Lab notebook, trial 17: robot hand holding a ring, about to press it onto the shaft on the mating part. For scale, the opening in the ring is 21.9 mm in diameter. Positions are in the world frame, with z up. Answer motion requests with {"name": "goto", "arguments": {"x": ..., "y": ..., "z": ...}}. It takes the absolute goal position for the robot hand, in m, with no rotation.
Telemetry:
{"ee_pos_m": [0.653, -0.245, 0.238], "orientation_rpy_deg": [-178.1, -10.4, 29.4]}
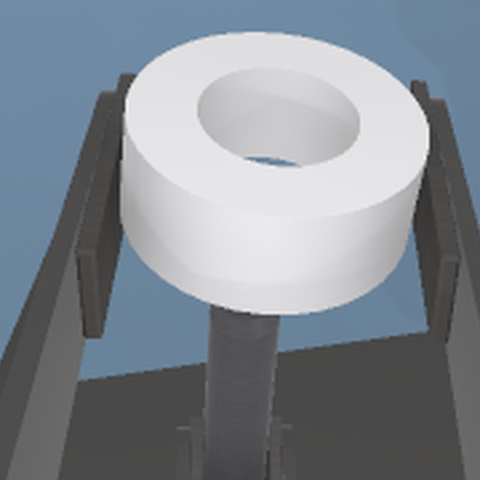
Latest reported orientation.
[-178.1, -10.4, 29.4]
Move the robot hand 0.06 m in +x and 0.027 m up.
{"name": "goto", "arguments": {"x": 0.713, "y": -0.245, "z": 0.265}}
